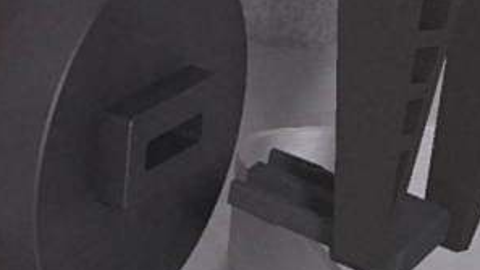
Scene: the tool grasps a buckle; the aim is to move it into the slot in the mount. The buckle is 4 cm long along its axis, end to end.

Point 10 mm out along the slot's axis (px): (215, 154)
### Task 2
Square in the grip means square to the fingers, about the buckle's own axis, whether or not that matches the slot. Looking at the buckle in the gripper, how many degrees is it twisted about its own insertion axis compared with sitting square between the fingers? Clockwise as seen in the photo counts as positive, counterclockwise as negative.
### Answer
-13°
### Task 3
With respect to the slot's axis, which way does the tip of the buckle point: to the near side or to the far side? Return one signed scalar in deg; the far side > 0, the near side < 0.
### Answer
-6
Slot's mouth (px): (174, 141)
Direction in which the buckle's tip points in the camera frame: [-0.88, -0.39, 0.27]
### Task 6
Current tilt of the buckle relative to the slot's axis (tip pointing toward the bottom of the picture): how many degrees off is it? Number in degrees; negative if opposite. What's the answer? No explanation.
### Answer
-5
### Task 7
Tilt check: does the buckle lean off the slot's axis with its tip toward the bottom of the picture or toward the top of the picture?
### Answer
Up
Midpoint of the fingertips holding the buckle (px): (402, 252)
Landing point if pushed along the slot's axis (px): (173, 151)
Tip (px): (250, 175)
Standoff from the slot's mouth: 18.5 mm
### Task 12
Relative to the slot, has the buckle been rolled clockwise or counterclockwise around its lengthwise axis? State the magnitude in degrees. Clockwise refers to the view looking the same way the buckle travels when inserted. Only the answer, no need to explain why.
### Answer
Counterclockwise, 4 degrees
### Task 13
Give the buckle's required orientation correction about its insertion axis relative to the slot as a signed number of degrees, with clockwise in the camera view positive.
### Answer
4°
